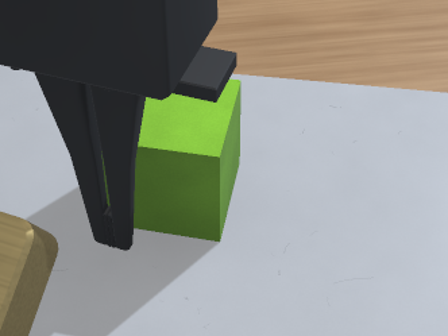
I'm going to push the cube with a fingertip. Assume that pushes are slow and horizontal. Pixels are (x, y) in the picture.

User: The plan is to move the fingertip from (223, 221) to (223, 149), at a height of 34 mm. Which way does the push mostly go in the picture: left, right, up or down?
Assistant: up

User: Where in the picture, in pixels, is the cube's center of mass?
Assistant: (174, 152)

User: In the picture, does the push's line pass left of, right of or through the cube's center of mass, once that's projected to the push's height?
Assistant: Right of it

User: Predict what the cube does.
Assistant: It slides, and turns counterclockwise by about 25° (seen from above).
